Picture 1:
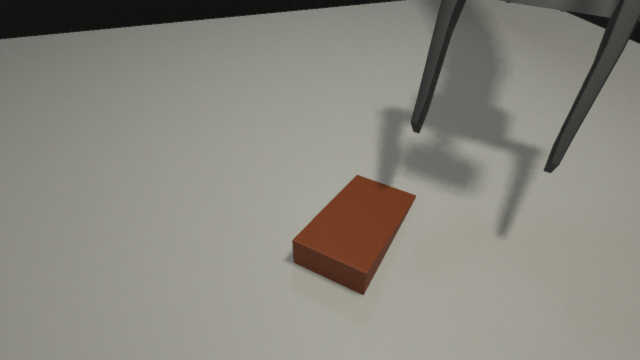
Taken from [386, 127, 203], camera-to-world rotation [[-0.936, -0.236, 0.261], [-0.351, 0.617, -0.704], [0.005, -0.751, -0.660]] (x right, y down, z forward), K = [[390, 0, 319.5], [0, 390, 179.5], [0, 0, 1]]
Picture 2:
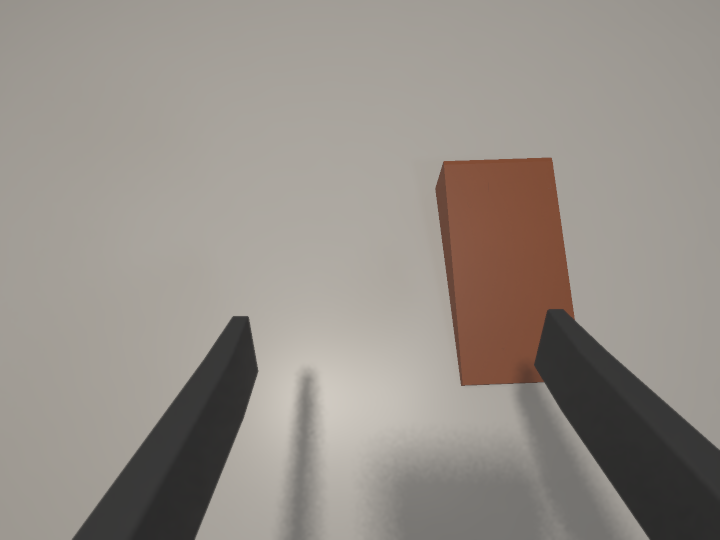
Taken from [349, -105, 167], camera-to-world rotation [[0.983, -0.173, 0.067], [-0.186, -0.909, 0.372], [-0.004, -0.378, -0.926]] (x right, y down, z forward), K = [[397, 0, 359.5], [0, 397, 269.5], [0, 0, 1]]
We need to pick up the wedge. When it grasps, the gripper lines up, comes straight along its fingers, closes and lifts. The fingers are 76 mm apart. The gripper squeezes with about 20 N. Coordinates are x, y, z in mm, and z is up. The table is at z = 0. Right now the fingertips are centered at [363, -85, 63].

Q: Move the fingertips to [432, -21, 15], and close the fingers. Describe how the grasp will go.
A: It's held firmly, and lifts cleanly.

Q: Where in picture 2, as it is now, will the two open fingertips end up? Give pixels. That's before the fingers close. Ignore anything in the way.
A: [422, 198] and [591, 194]

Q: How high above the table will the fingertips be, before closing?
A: 15 mm

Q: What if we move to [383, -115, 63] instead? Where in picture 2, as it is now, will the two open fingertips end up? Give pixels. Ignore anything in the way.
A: [347, 449] and [662, 442]

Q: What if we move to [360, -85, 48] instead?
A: [257, 357] and [511, 351]
